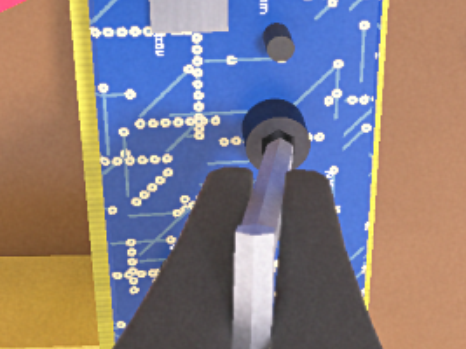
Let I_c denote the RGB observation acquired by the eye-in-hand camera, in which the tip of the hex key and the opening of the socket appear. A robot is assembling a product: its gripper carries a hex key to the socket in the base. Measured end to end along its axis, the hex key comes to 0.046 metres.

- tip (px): (280, 151)
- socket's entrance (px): (278, 146)
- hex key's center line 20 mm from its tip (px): (271, 187)
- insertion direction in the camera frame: [-0.20, -0.46, 0.86]
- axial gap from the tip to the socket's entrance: 1.9 mm
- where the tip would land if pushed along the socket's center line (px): (278, 144)
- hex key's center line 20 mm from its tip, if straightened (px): (301, 235)
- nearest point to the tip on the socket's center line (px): (280, 153)
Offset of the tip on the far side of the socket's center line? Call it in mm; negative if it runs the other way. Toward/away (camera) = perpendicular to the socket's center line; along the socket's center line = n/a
-0.2
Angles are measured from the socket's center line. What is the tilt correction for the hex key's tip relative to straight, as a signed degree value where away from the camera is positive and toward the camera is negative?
-19°
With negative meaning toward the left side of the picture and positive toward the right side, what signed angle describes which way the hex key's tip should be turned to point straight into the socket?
-6°
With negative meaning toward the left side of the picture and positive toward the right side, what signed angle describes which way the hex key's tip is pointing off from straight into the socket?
+6°
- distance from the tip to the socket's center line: 0.2 mm
